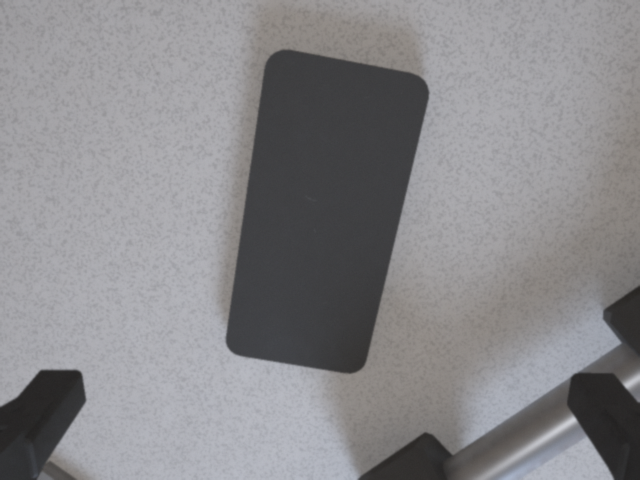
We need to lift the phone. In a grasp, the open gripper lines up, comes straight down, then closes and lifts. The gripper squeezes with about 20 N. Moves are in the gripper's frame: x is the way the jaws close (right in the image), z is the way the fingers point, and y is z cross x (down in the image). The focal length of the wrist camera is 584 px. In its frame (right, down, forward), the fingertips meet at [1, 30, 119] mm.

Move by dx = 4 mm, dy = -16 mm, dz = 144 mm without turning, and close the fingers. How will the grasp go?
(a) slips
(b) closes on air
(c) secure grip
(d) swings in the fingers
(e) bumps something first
c

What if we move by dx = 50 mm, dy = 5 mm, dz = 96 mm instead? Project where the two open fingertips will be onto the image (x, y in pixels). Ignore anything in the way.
[328, 247] and [601, 248]

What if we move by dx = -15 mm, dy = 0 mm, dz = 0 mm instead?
[10, 385] and [491, 388]

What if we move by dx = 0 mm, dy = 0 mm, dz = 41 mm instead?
[144, 299] and [508, 301]

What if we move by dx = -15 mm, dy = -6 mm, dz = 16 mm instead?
[45, 320] and [478, 323]
